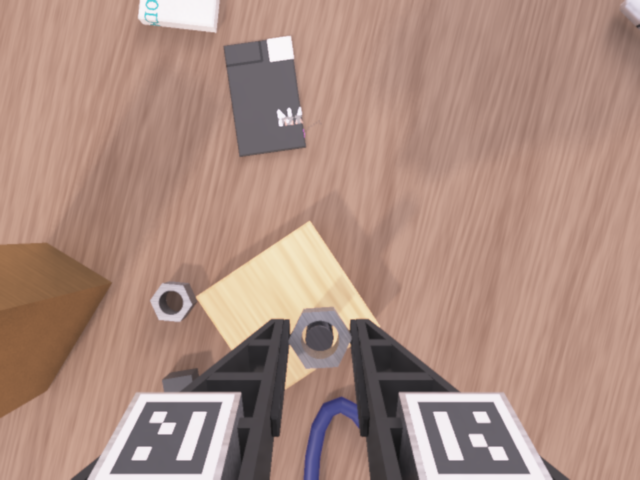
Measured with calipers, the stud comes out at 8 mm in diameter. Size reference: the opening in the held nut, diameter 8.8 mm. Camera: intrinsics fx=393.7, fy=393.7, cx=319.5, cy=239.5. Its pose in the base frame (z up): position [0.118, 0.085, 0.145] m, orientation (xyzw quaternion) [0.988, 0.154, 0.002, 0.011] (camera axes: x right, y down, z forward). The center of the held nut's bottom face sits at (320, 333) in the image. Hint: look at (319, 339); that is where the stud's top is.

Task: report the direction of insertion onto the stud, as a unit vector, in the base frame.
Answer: [0.00, 0.00, -1.00]
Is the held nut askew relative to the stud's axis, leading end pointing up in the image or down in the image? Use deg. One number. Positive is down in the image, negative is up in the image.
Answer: 2
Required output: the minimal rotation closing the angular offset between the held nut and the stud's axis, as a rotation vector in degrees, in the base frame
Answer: [2, 1, 0]
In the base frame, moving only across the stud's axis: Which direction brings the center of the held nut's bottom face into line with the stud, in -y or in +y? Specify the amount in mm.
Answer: 4 mm -y
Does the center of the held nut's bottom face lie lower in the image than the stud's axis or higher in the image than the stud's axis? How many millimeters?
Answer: 4 mm higher
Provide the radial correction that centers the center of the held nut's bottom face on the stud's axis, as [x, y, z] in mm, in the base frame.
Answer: [1.2, -4.2, 0.0]
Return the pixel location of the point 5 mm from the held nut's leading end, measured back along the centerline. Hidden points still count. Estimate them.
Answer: (320, 338)
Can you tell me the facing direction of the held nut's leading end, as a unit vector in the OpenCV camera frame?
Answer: [0.00, 0.02, 1.00]
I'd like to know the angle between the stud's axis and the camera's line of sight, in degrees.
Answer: 16
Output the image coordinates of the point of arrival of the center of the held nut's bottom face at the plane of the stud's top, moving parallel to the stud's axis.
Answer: (320, 323)
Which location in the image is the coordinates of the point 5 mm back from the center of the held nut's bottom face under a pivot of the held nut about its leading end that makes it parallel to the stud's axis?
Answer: (320, 338)
